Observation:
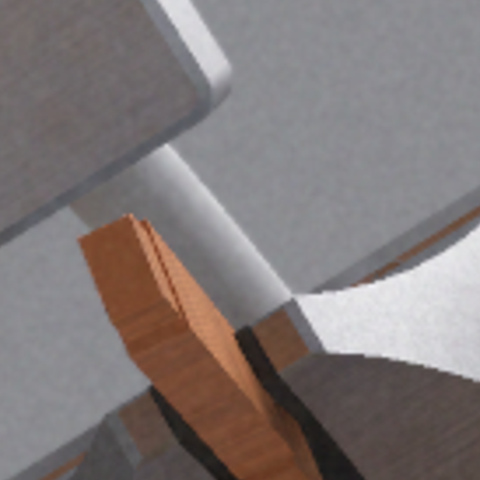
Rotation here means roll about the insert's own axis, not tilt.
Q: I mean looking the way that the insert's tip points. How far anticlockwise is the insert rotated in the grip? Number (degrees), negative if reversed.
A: 7

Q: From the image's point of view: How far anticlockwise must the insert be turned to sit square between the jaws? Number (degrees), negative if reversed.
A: 7

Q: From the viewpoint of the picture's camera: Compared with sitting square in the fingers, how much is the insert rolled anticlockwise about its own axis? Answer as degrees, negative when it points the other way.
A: -7
